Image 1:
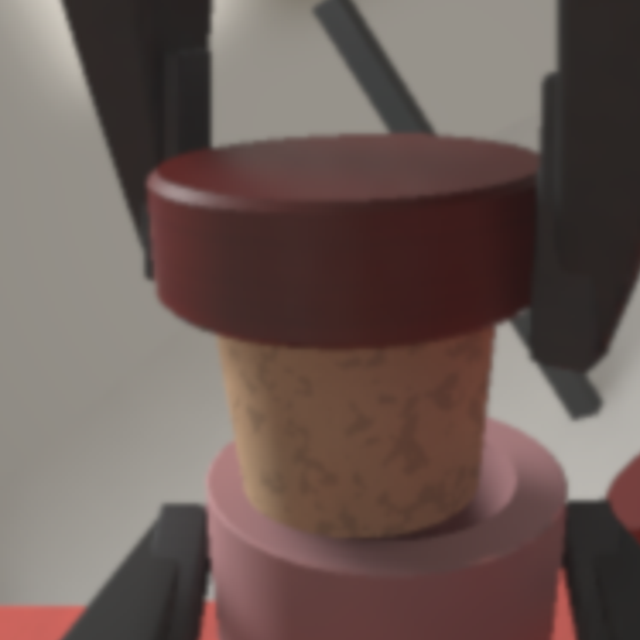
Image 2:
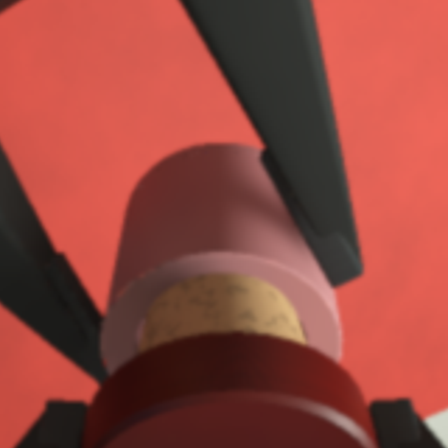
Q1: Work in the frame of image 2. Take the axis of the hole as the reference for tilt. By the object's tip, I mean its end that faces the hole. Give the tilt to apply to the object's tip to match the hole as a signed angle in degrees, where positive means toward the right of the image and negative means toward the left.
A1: +2.5°

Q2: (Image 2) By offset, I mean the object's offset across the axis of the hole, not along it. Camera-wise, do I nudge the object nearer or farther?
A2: farther

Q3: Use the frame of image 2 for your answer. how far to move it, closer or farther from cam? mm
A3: farther, 6.4 mm
